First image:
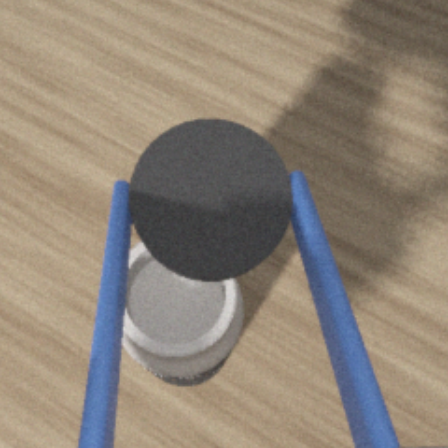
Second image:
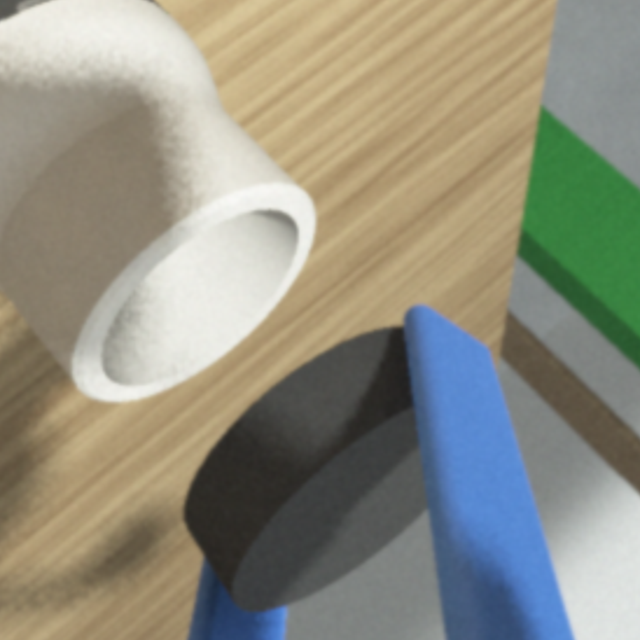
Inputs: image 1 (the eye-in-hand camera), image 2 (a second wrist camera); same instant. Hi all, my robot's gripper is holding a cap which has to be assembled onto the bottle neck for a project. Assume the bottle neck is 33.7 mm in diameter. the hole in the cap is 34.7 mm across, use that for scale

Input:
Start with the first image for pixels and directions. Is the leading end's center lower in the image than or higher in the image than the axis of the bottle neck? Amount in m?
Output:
0.019 m higher

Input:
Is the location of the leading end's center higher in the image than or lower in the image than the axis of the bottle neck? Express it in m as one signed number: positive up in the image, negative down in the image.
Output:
0.019

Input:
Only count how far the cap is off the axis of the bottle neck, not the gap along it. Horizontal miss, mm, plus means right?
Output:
10 mm

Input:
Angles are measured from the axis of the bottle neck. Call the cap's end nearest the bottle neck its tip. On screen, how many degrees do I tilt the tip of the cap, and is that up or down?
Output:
7°, down

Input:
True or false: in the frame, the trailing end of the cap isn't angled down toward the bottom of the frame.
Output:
False

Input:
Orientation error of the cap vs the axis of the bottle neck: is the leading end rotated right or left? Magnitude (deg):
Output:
0°
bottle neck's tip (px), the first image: (174, 291)
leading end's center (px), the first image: (208, 204)
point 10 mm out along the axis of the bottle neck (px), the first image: (172, 284)
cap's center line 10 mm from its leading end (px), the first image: (209, 197)
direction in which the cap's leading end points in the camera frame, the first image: [0.06, 0.25, 0.97]
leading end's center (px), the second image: (316, 434)
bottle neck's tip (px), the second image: (205, 299)
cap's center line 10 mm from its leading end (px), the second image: (361, 494)
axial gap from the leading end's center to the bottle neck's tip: 0.015 m
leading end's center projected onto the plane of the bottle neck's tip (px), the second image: (246, 355)
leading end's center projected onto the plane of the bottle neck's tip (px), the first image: (208, 221)

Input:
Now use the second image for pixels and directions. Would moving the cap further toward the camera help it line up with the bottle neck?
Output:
Yes
